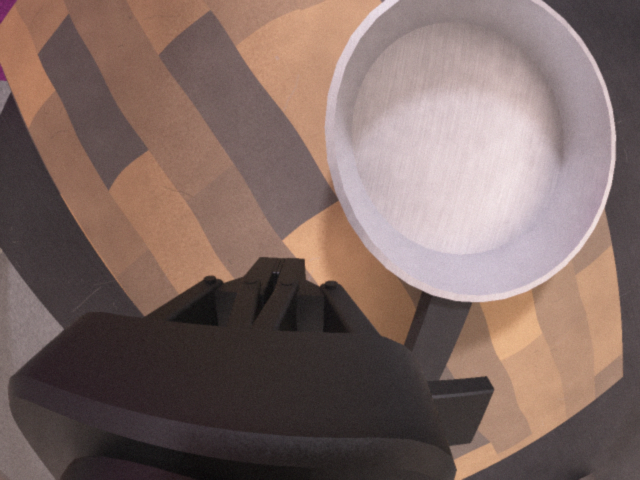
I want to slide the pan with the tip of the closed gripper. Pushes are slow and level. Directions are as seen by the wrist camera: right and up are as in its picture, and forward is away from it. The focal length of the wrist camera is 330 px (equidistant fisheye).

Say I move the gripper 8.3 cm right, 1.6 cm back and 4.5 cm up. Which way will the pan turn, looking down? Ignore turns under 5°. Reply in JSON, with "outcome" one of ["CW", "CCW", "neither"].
{"outcome": "neither"}
